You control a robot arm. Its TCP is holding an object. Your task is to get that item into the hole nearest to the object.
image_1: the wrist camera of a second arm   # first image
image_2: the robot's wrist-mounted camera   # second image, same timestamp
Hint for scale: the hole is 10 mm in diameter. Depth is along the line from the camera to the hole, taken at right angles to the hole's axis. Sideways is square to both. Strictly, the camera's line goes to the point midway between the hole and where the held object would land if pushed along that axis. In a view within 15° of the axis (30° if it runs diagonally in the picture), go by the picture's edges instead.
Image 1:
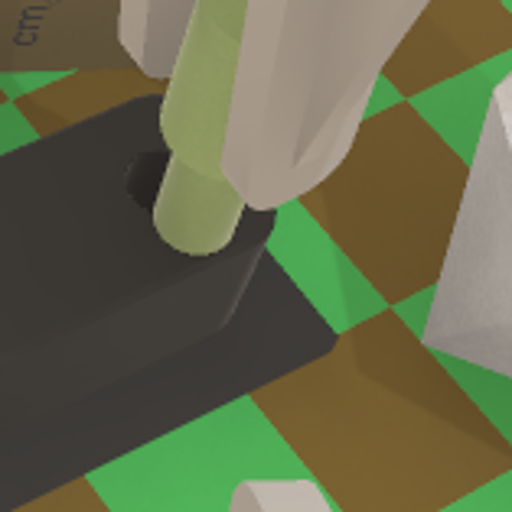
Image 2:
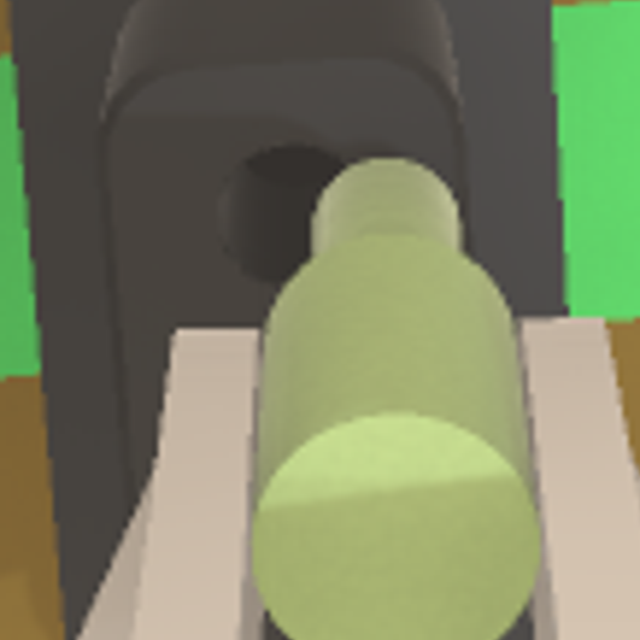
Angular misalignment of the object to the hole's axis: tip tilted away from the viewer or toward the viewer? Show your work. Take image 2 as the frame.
If it were straight, the object would be seen about 21° from end-on
It's seen about 23° from end-on
Its tail end leans 23 - 21 = 2° away from the viewer, so its tip points toward the viewer
Answer: Toward
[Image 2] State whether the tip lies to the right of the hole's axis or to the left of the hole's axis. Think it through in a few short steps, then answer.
Tip at (386, 223), hole at (294, 217)
Gap along the axis ≈ 0.3 mm
Pushed straight in, it lands at (386, 221)
Its miss has a component of 92.6 px to the right
Scale that way ≈ 14.98 px/mm
Offset = 92.6 / 14.98 = 6.2 mm
Answer: Right
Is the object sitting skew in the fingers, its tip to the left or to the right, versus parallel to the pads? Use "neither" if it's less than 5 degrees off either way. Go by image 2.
neither
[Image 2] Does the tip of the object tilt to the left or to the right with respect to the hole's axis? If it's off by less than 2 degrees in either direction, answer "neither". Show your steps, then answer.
Tip at (386, 223)
30 mm back along its center line: (392, 437)
If it were straight, that would be at (400, 419)
The difference has a component of 7.9 px to the left
At about 17.73 px/mm, that's 7.9 / 17.73 = 0.4 mm
Its tail end leans asin(0.4 / 30) = 1° that way, so its tip points to the right
Answer: neither
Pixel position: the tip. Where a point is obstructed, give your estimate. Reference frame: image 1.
(192, 222)
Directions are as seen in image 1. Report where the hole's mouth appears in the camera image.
(166, 183)
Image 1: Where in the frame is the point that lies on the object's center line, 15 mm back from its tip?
(219, 149)
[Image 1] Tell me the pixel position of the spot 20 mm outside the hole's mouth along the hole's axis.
(207, 83)
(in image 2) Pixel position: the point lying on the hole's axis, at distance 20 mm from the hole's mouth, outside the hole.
(291, 339)
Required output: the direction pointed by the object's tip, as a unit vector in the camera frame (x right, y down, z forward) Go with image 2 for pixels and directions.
[-0.02, -0.20, 0.98]
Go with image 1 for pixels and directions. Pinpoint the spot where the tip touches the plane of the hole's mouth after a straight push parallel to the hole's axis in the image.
(192, 223)
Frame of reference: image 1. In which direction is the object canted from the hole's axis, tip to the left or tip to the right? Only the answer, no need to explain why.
Right
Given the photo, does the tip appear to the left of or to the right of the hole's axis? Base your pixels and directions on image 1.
Right
